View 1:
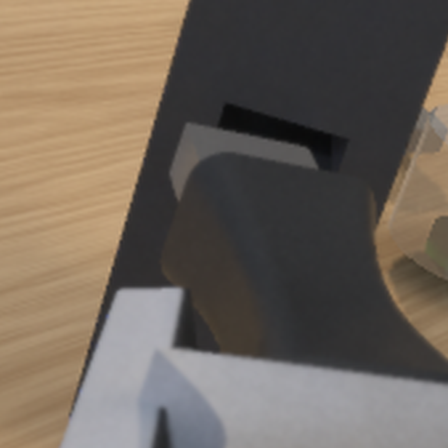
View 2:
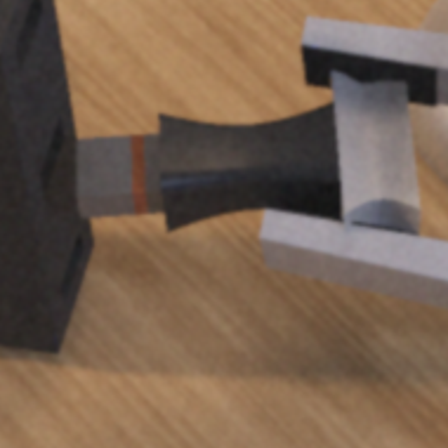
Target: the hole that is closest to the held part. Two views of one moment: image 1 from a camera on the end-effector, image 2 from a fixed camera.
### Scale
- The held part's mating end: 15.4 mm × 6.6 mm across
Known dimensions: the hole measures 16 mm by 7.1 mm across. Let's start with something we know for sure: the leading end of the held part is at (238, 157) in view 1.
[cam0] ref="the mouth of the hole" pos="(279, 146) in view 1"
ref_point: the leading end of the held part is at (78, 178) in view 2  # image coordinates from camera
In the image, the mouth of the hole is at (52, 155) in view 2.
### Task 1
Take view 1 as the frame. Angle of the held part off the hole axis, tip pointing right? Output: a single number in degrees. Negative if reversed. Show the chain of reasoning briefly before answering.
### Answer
Tip at (238, 157)
30 mm back along its center line: (297, 301)
If it were straight, that would be at (219, 287)
The difference has a component of 79.1 px right
At about 10.15 px/mm, that's 79.1 / 10.15 = 7.8 mm
Its back end leans asin(7.8 / 30) = 15° that way, so its tip points left
=> -15
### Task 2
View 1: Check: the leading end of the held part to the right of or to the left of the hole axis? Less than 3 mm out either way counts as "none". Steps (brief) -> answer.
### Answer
Tip at (238, 157), hole at (279, 146)
Gap along the axis ≈ 6.6 mm
Pushed straight in, it lands at (241, 135)
Its miss has a component of 38.4 px left
Scale that way ≈ 8.15 px/mm
Offset = 38.4 / 8.15 = 4.7 mm
=> Left
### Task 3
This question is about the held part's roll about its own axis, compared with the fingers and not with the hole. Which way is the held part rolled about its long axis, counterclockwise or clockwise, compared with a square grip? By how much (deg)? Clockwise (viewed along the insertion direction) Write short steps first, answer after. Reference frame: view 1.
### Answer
Across its tip, its midline runs from (179, 146) to (295, 169)
Square in the fingers, that would run from (177, 168) to (298, 147)
So it's rolled about 23° clockwise
=> Clockwise, 23°
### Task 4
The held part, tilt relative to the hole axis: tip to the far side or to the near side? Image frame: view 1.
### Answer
Near side
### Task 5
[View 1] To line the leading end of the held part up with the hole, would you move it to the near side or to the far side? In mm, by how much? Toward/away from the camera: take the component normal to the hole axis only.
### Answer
Far side, 0.9 mm
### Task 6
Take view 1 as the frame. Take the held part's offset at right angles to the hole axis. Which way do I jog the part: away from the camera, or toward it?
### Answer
away
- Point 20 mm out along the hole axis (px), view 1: (273, 221)
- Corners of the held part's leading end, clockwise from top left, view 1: (187, 122), (303, 146), (287, 191), (171, 169)
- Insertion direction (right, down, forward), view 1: [-0.03, -0.44, 0.90]
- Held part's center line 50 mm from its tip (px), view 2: (328, 162)
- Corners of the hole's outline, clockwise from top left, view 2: (60, 113), (64, 137), (44, 197), (39, 174)
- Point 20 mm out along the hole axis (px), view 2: (149, 169)
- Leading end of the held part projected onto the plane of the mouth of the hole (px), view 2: (46, 173)
